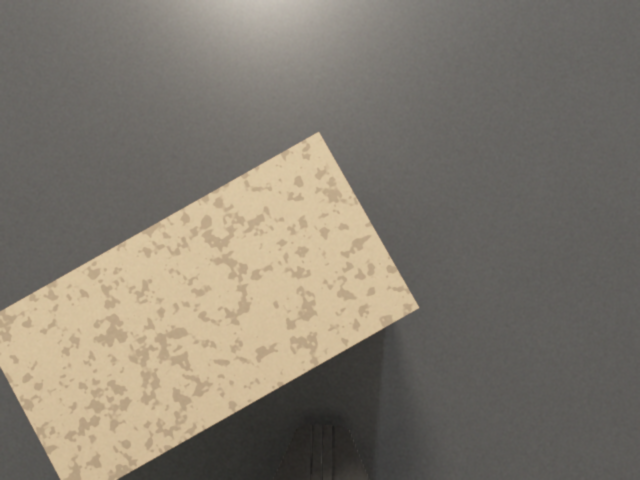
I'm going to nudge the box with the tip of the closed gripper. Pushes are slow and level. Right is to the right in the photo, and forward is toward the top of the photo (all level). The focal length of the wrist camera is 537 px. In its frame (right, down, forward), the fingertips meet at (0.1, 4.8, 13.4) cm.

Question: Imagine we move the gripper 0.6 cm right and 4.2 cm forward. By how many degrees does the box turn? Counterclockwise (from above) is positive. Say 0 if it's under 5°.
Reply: 23

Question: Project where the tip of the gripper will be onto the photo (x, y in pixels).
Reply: (345, 262)

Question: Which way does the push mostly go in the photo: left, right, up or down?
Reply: up
